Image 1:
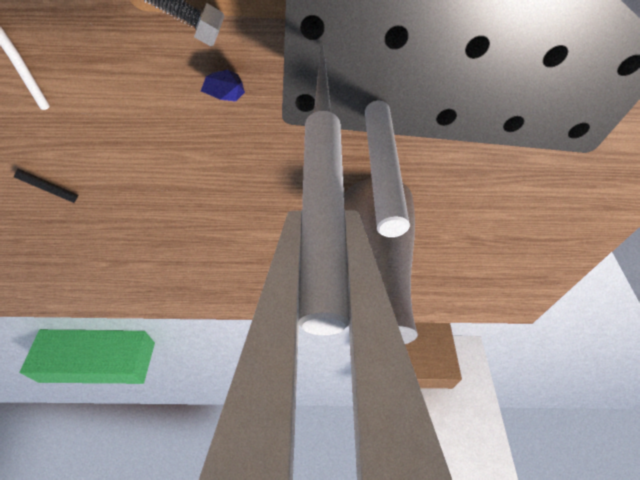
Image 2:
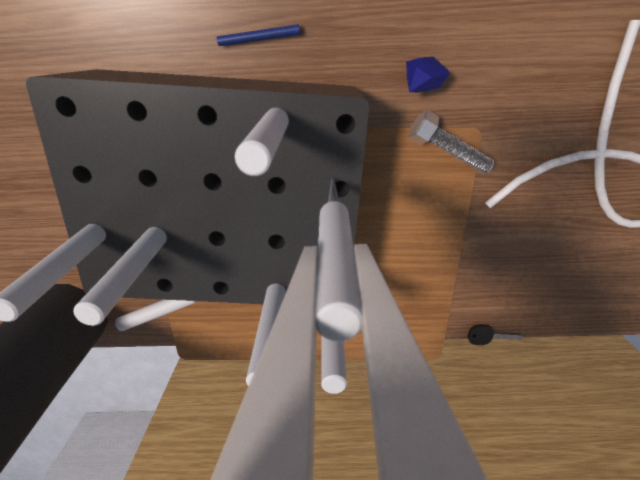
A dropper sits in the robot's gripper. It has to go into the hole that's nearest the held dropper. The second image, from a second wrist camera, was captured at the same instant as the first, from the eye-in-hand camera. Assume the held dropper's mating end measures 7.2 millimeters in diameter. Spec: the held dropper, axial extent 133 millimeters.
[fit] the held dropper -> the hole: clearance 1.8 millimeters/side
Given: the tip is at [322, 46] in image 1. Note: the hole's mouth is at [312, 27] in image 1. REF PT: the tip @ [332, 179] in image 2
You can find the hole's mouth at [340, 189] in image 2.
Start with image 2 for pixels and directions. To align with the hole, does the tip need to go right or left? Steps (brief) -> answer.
Tip at [332, 179], hole at [340, 189]
Gap along the axis ≈ 2.4 mm
Pushed straight in, it lands at [332, 178]
Its miss has a component of 6.8 px left
Scale that way ≈ 1.7 px/mm
Offset = 6.8 / 1.7 = 4.0 mm
Final answer: Right
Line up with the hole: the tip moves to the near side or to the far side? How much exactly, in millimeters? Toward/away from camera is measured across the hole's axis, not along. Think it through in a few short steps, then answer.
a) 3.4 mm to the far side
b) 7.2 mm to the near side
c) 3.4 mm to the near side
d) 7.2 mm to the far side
Image 2: tip at [332, 179], hole at [340, 189]
Image 1: tip at [322, 46], hole at [312, 27]
Let g be the gap along the axis, d the offset away from image 2's camera, and s the offset to the right in image 2
s ≈ -4.0 mm
In image 2 it looks -6.0 mm out along the axis: 0.34 g + 0.94 d + 0.02 s = -6.0
In image 1 it looks 7.2 mm out along the axis: 0.42 g - 0.9 d + 0.09 s = 7.2
Solving: g = 2.5 mm, d = -7.2 mm
Final answer: d
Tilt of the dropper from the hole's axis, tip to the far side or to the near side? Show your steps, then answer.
If it were straight, the dropper would be seen about 18° from end-on
It's seen about 17° from end-on
Its tail end leans 18 - 17 = 1° to the near side, so its tip points to the far side
Final answer: Far side
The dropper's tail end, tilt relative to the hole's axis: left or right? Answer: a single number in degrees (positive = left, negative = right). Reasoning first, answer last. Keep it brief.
Tip at [332, 179]
50 mm back along its center line: [333, 211]
If it were straight, that would be at [334, 214]
The difference has a component of 0.4 px left
At about 2.16 px/mm, that's 0.4 / 2.16 = 0.2 mm
Its tail end leans asin(0.2 / 50) = 0° that way
Final answer: 0
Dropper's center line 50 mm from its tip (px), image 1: [322, 117]
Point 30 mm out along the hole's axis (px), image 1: [311, 64]
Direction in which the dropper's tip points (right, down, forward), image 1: [0.00, -0.82, 0.57]
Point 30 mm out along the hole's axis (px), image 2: [342, 208]
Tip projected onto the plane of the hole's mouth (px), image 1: [322, 43]
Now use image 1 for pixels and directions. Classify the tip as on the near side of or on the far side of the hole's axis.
Far side
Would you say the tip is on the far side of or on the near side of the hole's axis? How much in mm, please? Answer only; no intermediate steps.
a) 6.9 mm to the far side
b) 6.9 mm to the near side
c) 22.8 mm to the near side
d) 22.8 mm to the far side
a
